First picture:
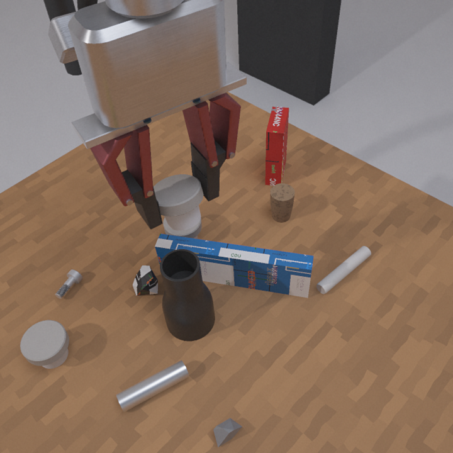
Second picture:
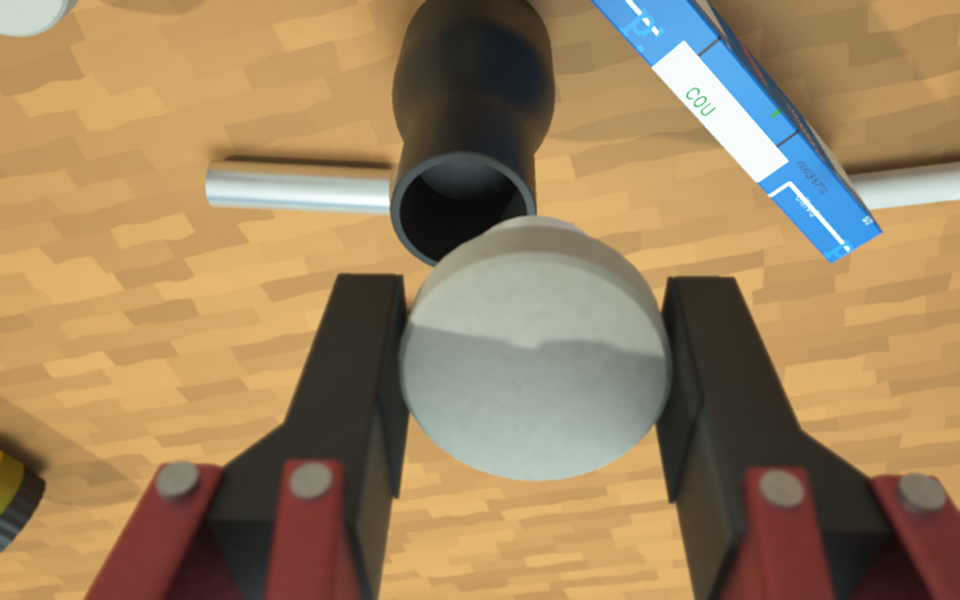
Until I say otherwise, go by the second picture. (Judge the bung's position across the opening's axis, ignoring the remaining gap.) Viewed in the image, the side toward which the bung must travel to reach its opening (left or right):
Left
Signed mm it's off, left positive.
-15 mm
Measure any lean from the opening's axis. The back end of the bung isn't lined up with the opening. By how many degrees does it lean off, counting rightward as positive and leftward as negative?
-2.4°
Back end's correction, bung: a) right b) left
a
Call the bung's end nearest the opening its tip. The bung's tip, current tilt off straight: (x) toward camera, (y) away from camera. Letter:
y
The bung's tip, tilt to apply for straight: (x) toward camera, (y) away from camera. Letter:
x
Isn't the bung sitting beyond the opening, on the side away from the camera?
No
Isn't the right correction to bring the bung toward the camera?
No
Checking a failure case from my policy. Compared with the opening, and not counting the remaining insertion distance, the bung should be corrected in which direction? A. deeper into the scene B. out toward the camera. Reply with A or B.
A
